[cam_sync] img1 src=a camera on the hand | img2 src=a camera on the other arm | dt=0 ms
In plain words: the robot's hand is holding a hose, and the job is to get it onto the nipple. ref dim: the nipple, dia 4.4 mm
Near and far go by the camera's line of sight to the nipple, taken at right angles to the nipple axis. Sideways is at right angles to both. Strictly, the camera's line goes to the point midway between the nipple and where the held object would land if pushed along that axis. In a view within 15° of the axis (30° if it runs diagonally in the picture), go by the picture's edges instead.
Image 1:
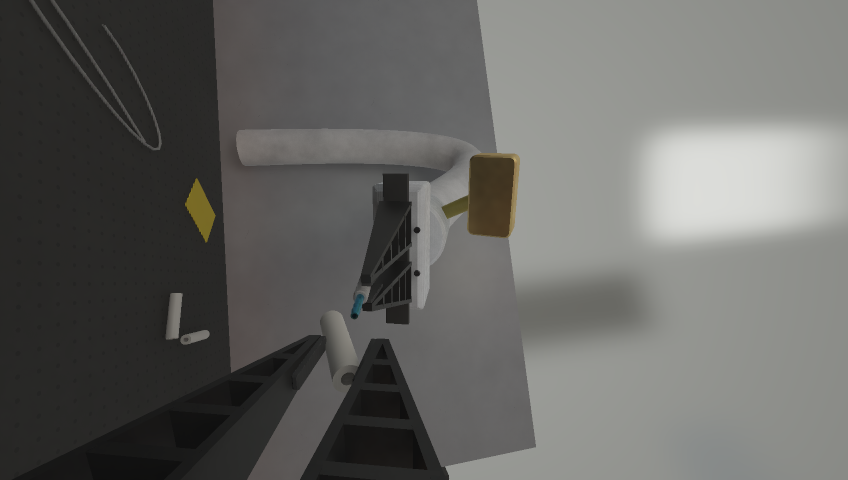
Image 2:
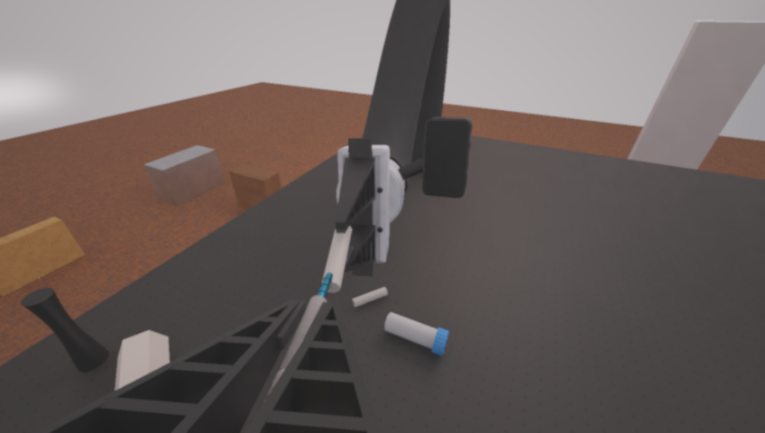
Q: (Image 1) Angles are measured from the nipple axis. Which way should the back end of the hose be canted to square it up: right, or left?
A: It should be canted left.
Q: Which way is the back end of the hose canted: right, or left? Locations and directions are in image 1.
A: It's canted right.
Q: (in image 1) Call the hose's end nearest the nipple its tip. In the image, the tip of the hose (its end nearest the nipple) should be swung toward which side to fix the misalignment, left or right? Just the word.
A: right
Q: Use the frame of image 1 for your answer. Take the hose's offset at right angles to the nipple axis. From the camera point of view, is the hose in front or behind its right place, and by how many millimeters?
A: Behind, 4.5 mm
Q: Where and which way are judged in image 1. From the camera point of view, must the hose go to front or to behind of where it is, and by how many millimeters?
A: To front, 4.5 mm
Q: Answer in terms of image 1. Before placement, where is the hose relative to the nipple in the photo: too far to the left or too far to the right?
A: It's too far to the left.
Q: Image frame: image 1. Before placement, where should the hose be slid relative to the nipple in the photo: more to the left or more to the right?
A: It should be slid more to the right.
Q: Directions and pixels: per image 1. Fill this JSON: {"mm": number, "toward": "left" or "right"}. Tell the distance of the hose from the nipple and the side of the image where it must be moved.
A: {"mm": 8.6, "toward": "right"}
